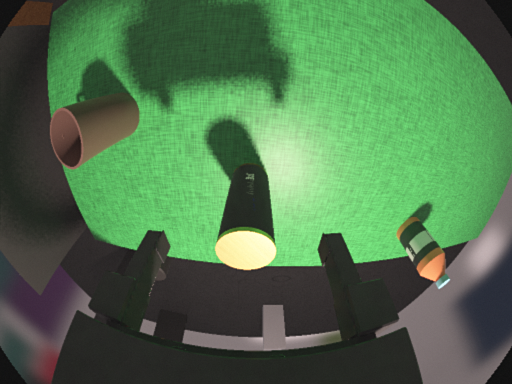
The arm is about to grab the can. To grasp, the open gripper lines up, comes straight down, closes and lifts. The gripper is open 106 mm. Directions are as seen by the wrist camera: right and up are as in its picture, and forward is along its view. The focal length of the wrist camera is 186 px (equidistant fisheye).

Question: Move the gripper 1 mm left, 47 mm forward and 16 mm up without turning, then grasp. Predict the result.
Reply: It slips out as the fingers close.

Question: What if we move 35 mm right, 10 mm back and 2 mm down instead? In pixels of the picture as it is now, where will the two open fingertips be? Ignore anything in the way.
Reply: (211, 248) and (369, 243)

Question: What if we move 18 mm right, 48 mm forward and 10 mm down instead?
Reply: (208, 237) and (320, 237)

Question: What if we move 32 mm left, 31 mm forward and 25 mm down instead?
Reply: (155, 253) and (269, 260)

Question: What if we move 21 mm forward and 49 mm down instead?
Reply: (184, 286) and (307, 289)
